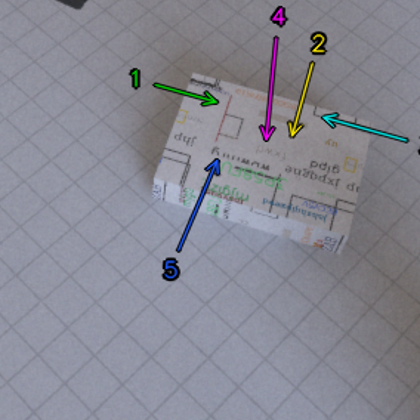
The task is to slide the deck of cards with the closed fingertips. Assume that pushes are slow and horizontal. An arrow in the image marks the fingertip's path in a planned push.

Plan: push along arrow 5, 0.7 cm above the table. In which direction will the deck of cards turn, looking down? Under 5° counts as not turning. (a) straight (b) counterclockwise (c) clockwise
c

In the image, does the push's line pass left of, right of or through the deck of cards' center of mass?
Left of it

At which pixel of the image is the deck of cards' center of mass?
(263, 159)

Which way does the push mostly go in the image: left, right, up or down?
up
